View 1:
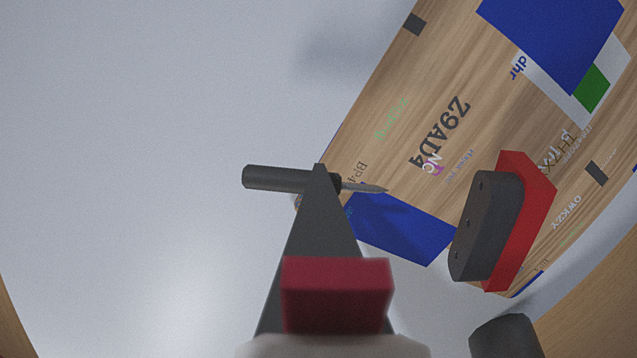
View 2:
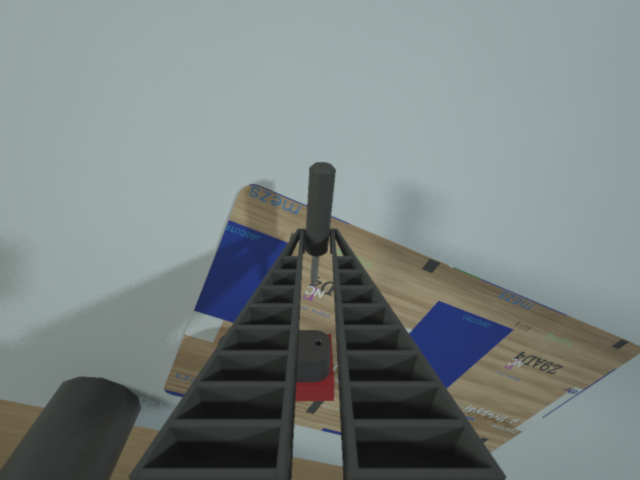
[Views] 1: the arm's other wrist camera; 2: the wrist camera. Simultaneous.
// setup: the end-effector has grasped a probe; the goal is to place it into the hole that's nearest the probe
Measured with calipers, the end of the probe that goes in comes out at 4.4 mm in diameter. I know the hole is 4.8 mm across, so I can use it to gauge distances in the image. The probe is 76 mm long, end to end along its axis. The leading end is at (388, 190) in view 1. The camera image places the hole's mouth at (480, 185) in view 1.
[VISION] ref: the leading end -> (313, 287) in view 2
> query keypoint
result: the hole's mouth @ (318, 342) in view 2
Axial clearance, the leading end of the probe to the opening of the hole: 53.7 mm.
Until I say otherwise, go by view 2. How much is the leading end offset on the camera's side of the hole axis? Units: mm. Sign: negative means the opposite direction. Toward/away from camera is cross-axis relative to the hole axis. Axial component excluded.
3.7
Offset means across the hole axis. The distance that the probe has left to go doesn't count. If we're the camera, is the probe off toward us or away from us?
toward us
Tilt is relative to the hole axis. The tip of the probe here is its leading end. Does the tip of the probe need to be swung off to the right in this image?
Yes.
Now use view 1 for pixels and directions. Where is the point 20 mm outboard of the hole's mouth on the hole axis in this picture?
(448, 184)
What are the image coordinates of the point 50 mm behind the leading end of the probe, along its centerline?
(292, 180)
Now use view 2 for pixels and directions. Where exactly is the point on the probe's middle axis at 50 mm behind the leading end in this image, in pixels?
(319, 213)
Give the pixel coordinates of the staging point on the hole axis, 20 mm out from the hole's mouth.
(318, 322)
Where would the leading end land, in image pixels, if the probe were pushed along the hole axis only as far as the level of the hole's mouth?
(313, 347)
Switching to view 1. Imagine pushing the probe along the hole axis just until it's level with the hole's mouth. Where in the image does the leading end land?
(481, 194)
